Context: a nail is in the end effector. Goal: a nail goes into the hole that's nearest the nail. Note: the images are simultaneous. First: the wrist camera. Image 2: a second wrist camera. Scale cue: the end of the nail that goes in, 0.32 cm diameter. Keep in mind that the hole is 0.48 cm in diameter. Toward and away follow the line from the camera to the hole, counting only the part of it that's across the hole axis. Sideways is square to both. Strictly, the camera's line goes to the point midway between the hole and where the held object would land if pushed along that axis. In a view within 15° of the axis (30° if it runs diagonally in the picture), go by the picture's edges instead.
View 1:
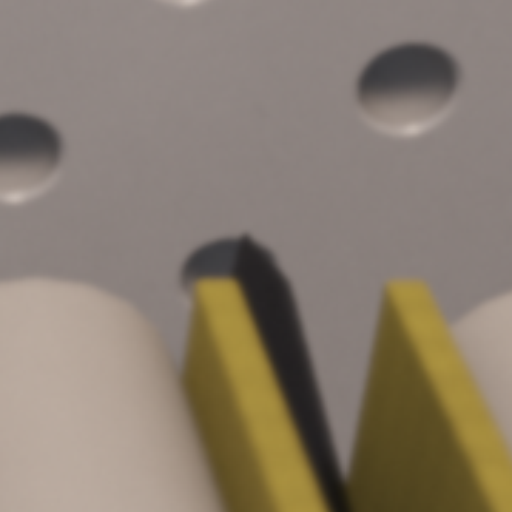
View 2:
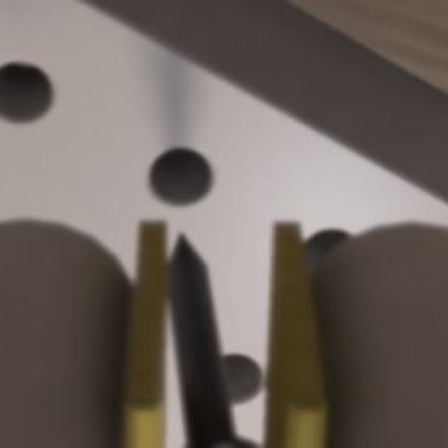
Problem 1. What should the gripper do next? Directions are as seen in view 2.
Tilt the nail's tail end 3° left, pivoting on its tip. Shift the nail 4 mm toward the camera. Then push it straight in.
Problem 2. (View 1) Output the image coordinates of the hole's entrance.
(229, 279)
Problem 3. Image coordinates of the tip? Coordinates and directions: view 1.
(245, 237)
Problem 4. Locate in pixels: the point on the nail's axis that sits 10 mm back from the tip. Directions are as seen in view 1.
(275, 359)
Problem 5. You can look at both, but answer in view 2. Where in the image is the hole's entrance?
(180, 176)
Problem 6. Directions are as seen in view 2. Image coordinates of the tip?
(181, 234)
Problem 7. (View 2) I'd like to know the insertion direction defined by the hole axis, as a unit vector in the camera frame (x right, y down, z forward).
[-0.06, -0.39, 0.92]
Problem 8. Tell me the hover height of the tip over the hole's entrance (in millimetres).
2 mm
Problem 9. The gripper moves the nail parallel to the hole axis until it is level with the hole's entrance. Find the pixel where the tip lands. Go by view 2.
(180, 221)
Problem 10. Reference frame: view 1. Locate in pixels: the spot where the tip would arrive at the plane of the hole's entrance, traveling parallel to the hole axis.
(238, 216)
